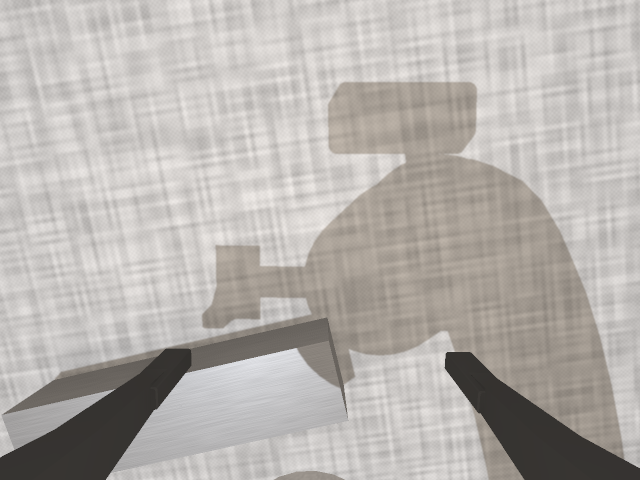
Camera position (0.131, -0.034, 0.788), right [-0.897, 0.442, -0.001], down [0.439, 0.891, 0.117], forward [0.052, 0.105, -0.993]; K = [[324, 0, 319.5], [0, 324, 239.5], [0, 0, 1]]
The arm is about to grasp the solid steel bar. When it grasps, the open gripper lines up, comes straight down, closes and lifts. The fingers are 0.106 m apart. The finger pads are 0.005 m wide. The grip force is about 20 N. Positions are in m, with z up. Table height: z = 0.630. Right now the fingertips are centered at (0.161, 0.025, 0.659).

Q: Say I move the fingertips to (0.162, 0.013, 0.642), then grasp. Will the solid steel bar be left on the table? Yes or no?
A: Yes

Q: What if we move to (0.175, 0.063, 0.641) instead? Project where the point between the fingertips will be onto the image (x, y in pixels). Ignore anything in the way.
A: (326, 420)

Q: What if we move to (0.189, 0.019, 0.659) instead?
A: (251, 376)

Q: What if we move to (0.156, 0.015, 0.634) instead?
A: (317, 314)

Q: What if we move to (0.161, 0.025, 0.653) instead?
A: (318, 353)
